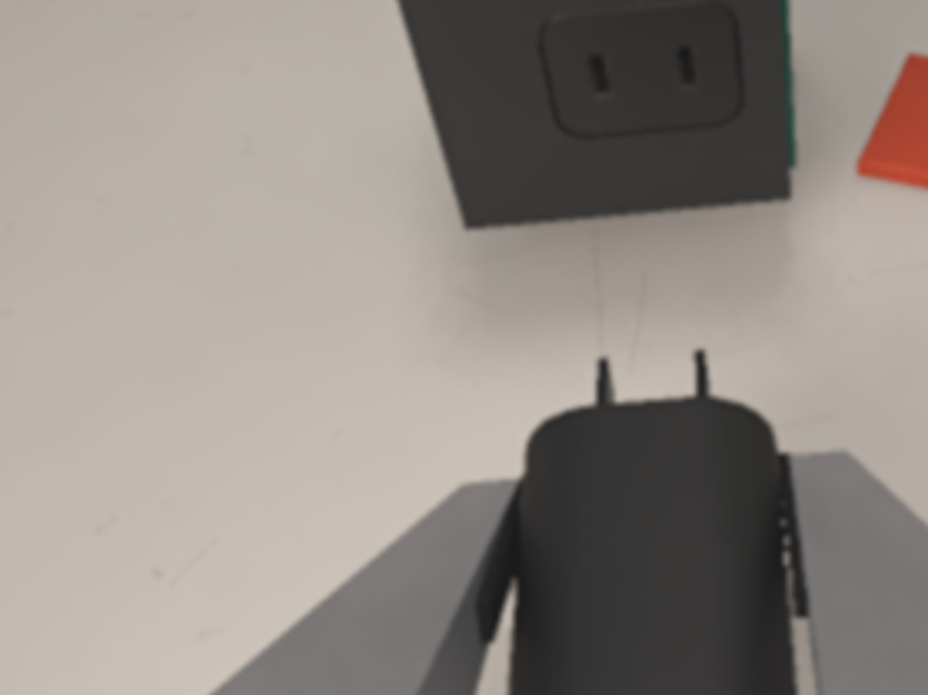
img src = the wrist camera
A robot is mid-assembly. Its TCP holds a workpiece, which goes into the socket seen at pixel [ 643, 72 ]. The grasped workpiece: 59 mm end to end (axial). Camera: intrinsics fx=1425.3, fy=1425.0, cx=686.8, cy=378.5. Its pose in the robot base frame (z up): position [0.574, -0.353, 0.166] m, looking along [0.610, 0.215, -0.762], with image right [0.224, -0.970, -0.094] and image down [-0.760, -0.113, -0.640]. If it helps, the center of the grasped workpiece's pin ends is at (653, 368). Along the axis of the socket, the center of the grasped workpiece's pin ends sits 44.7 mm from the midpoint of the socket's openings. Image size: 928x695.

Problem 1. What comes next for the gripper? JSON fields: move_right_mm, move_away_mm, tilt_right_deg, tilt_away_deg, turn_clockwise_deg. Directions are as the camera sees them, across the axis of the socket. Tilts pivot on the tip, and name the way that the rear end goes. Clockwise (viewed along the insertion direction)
{"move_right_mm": -0.4, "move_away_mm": -13.7, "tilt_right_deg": 1, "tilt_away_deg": 3, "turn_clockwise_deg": 0}
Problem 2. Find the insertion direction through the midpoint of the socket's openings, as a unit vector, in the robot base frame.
[0.97, 0.26, 0.00]
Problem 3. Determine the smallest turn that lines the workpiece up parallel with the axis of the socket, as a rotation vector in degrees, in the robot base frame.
[1, -3, 1]
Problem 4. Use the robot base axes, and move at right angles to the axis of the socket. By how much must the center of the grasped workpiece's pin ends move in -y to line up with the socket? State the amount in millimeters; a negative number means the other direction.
1
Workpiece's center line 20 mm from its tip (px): (654, 487)
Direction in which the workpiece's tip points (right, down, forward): [-0.02, -0.73, 0.68]
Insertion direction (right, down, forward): [-0.03, -0.76, 0.65]
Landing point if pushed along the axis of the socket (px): (648, 145)
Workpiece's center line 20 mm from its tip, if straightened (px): (656, 492)
